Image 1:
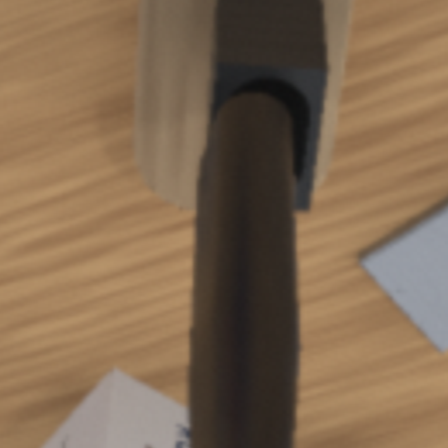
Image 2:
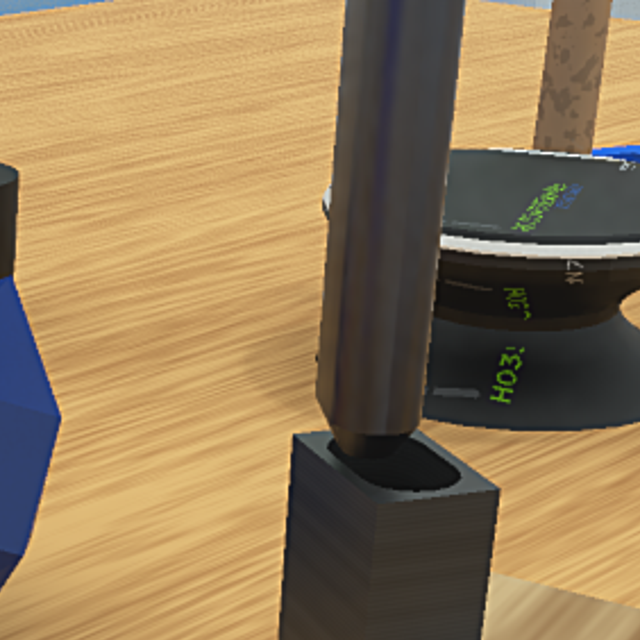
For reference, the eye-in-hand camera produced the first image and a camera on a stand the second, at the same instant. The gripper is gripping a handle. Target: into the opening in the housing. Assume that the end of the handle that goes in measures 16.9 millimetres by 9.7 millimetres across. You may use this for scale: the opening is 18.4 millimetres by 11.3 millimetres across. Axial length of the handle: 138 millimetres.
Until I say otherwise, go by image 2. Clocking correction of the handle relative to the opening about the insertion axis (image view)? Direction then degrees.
CCW 13 deg
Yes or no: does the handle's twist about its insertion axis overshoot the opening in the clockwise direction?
Yes
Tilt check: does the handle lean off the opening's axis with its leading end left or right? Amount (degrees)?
0 deg
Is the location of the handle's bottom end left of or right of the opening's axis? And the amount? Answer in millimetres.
left, 3.3 mm
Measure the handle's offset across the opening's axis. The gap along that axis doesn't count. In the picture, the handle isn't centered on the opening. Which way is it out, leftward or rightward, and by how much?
Leftward, 3.3 mm
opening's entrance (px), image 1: (264, 140)
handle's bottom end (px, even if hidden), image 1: (244, 134)
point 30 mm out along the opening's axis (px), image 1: (267, 273)
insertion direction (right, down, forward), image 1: [0.02, -0.65, 0.76]
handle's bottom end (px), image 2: (363, 442)
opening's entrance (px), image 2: (392, 460)
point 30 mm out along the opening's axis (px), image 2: (420, 183)
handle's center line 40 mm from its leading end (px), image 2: (398, 60)
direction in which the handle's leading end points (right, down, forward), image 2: [0.00, 0.88, 0.48]
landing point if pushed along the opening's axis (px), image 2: (362, 457)
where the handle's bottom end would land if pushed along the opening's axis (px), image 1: (244, 126)
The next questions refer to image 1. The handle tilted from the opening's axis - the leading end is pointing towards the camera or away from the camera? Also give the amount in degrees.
0 deg
